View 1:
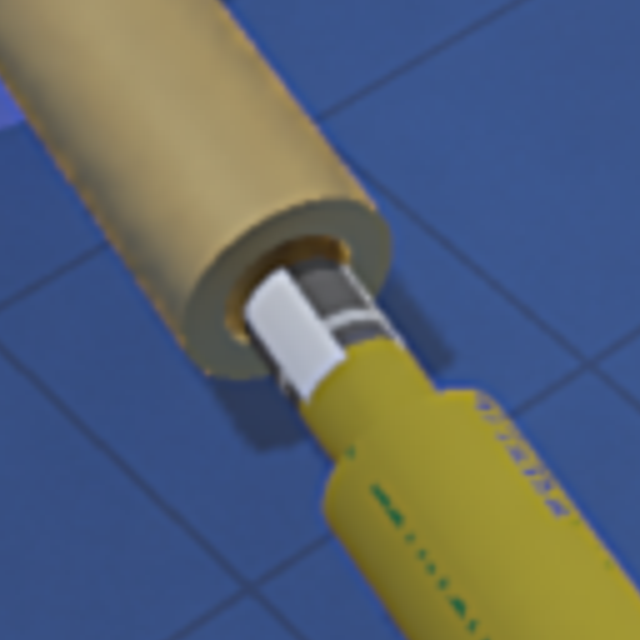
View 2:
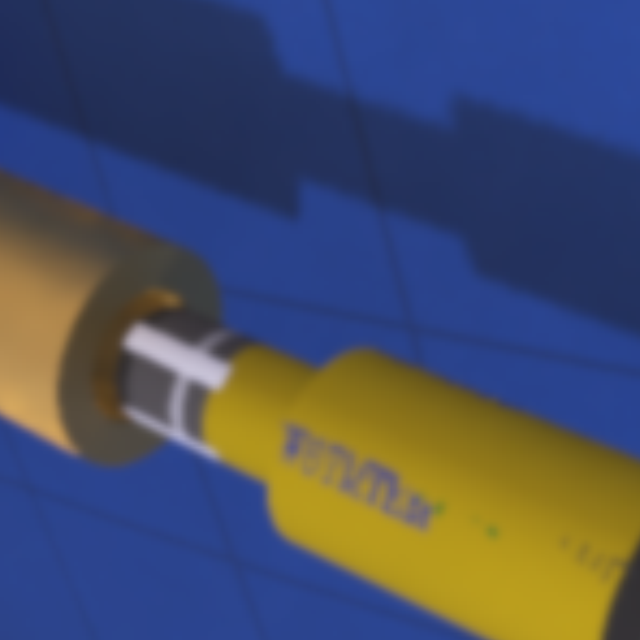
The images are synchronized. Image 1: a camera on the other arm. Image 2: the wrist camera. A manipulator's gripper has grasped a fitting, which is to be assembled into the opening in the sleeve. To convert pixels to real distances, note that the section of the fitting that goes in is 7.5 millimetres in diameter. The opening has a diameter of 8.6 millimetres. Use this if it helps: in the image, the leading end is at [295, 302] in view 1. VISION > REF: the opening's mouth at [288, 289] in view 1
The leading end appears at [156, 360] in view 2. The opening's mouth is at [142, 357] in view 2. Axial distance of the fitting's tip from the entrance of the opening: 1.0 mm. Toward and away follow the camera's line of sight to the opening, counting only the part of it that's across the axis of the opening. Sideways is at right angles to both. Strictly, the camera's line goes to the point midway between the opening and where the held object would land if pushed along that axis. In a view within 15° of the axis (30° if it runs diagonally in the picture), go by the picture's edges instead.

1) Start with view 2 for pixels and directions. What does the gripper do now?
It's lined up and straight, so slide it straight in.
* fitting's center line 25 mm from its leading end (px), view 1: [501, 588]
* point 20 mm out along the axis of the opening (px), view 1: [449, 514]
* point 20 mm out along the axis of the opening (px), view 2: [392, 474]
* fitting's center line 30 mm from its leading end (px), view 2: [555, 546]
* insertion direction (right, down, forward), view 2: [-0.85, -0.31, 0.43]
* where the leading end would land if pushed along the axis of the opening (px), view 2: [145, 355]
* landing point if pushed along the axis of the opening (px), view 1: [288, 292]
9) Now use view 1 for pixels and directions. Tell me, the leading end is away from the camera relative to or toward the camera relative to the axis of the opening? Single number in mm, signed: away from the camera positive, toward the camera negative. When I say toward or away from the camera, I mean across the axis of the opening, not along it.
0.2
